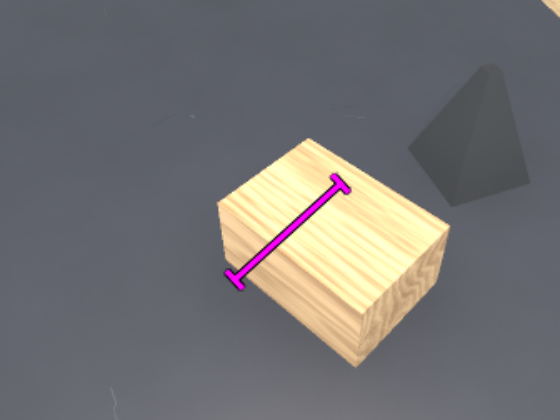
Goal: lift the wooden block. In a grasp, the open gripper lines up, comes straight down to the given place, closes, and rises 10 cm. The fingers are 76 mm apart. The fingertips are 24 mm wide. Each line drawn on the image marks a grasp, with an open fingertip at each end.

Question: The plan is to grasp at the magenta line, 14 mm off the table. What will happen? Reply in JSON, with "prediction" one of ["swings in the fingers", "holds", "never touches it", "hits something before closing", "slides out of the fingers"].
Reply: {"prediction": "holds"}
